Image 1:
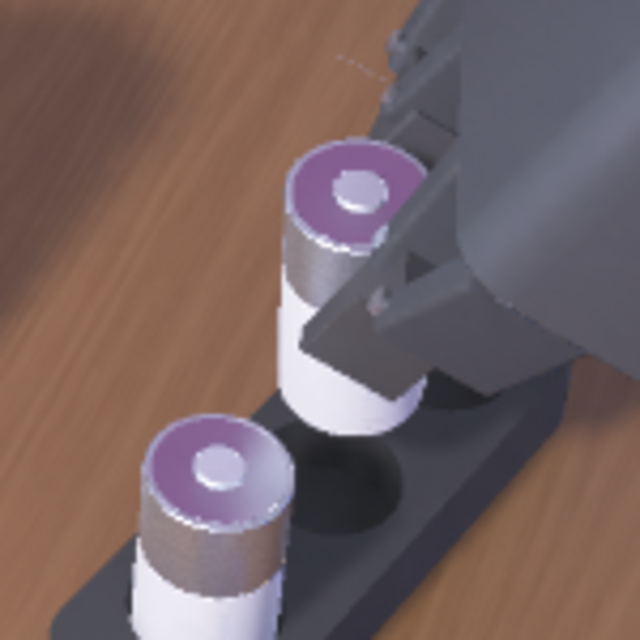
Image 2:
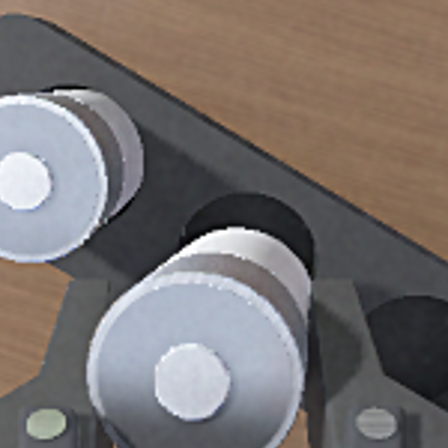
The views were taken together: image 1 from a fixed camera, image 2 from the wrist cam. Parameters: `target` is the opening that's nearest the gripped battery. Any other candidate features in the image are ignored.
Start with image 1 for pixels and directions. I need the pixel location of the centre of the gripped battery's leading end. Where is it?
x=350, y=379

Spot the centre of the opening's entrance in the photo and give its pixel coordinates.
x=327, y=475

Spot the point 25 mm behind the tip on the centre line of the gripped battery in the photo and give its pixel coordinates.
x=355, y=289

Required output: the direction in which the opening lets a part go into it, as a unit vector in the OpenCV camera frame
[0.00, 0.80, 0.60]

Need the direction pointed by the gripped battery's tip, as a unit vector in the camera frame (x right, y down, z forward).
[0.07, 0.76, 0.64]

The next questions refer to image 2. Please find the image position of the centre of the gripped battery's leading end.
x=237, y=305

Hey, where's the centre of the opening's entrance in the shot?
x=246, y=264

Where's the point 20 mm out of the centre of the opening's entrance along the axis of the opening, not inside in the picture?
x=243, y=285

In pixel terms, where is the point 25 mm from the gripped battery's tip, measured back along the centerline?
x=219, y=336

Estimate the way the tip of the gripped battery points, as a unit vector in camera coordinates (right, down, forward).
[0.13, -0.23, 0.96]

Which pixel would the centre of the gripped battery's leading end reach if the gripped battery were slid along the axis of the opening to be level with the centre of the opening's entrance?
x=242, y=272

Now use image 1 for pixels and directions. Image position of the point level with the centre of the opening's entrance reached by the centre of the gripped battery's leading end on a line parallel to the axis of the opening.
x=336, y=480

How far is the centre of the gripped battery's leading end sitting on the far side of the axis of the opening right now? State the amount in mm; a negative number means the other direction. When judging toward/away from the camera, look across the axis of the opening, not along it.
-0.7

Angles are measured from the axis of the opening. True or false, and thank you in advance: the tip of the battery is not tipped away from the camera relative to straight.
False

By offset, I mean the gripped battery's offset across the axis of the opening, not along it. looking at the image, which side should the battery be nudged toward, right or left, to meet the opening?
left

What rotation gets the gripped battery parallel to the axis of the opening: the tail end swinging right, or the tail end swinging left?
Right

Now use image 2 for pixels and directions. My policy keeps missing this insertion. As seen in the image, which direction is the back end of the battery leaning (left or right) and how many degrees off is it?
Left, 4 degrees

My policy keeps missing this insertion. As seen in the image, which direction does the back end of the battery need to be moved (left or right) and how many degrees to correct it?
Right, 4 degrees

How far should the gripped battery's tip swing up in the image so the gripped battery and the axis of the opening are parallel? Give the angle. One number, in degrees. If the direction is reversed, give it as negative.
3
